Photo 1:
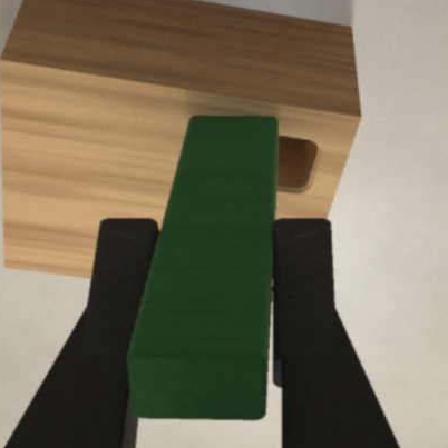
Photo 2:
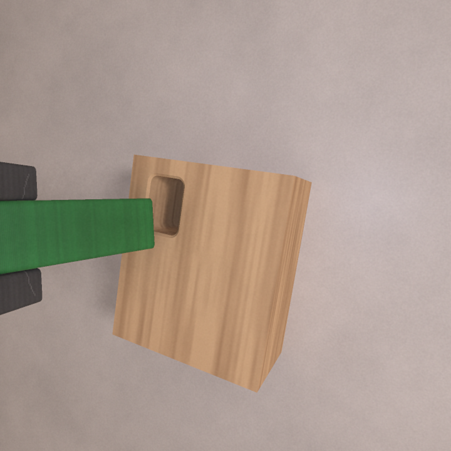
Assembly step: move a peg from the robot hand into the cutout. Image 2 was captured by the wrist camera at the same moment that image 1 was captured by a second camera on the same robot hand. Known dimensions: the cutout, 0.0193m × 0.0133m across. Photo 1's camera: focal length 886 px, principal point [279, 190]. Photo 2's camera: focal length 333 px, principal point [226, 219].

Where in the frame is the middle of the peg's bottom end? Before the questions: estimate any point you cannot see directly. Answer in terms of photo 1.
[234, 140]
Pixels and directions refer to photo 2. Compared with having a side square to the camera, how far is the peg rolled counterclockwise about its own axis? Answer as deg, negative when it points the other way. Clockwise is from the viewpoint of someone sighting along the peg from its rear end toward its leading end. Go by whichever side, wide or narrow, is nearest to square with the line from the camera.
-4
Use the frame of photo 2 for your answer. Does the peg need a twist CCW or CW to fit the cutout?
It needs an 11° twist CW.
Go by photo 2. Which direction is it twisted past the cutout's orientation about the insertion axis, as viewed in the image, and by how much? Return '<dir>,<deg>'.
counterclockwise,11
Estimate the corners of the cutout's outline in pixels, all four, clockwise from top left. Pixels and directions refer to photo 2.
[150, 174], [183, 179], [175, 237], [143, 229]
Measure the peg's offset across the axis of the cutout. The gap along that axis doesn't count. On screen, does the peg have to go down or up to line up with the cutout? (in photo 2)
Up
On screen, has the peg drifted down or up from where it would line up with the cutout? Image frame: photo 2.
Down
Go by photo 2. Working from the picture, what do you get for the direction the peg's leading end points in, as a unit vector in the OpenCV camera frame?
[0.61, -0.06, 0.79]
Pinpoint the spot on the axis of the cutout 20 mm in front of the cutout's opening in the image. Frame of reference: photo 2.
[122, 205]
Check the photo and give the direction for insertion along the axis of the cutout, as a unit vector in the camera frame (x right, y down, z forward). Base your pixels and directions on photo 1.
[0.00, -0.69, 0.72]
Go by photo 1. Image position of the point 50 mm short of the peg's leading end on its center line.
[211, 296]
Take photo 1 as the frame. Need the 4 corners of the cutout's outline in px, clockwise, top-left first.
[222, 129], [320, 144], [305, 192], [212, 178]
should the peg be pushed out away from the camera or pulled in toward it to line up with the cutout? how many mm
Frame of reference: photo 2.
pulled in toward the camera, 7.0 mm
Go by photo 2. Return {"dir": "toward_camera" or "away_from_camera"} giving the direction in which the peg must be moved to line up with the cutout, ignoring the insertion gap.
{"dir": "toward_camera"}
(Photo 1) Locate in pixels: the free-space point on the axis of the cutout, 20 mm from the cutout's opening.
[264, 235]
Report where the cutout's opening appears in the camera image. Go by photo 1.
[265, 161]
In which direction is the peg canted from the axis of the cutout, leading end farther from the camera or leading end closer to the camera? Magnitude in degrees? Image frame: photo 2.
Closer, 14°
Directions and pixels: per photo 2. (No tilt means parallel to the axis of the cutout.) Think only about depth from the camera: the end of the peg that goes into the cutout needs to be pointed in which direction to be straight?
Away from the camera
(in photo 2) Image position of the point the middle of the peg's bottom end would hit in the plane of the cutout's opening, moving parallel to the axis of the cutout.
[146, 223]
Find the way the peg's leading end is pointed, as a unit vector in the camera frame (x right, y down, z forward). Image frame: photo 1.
[0.02, -0.49, 0.87]
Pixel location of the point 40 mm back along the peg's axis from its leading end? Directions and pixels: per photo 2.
[14, 235]
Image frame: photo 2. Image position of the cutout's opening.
[162, 205]
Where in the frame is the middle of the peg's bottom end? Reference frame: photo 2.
[144, 223]
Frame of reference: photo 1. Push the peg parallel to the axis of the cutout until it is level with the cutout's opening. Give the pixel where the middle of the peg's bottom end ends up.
[234, 135]
